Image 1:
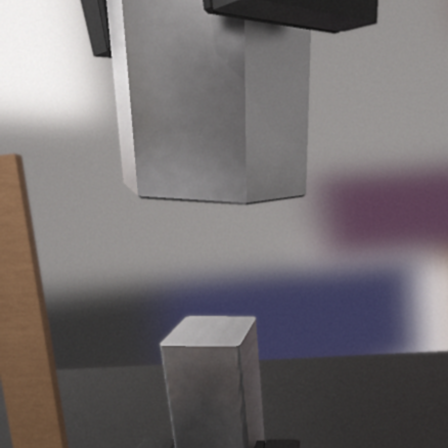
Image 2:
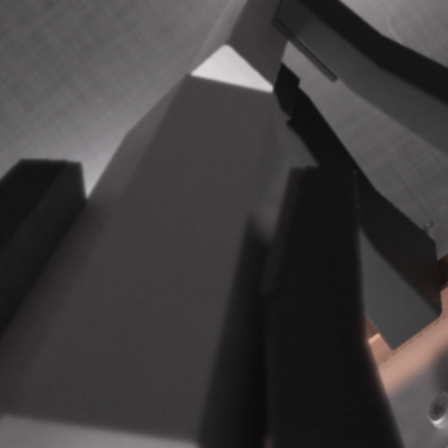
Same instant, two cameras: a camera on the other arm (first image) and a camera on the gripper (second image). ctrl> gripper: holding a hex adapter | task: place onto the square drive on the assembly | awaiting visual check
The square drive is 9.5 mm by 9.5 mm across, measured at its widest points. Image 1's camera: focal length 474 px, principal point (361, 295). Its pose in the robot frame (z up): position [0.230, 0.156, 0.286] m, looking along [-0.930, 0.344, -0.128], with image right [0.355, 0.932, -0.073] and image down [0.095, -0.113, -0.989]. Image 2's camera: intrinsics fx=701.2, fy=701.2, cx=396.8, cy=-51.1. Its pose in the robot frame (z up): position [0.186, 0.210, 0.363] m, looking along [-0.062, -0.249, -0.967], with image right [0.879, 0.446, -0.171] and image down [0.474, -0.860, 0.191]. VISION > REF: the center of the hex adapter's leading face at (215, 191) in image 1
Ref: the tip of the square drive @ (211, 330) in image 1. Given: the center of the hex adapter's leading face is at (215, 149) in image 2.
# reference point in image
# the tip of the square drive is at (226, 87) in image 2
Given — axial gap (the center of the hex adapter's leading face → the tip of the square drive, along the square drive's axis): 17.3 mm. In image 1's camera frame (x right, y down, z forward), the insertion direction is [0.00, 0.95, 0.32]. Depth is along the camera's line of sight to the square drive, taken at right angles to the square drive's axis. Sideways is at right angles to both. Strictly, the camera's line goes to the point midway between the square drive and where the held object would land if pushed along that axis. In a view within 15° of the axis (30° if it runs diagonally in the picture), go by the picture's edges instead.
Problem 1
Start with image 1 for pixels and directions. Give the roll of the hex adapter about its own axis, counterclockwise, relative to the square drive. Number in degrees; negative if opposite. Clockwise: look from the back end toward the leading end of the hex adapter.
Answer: -27
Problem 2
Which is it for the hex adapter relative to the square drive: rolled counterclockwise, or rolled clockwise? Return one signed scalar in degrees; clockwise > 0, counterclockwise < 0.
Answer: 27
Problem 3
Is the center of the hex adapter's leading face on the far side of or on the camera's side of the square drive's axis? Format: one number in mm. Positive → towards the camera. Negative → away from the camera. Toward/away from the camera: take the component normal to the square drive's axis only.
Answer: 1.6
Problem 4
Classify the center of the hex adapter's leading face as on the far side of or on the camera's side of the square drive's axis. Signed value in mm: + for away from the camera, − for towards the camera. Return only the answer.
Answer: -1.6
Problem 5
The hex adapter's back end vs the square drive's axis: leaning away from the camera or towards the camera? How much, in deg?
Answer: towards, 1°
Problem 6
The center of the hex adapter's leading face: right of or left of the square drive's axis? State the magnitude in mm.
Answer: right, 2.1 mm
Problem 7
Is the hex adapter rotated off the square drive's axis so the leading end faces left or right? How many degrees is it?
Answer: left, 3°
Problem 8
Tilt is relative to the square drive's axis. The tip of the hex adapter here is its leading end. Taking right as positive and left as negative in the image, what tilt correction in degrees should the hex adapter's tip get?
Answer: 3°
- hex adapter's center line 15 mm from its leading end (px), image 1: (211, 42)
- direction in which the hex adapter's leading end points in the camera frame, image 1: [-0.07, 0.94, 0.32]
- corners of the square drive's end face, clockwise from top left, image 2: (178, 85), (226, 43), (274, 89), (227, 129)
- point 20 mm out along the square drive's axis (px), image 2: (189, 171)
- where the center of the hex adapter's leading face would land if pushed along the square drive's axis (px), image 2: (243, 80)
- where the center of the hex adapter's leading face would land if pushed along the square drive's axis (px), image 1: (229, 332)
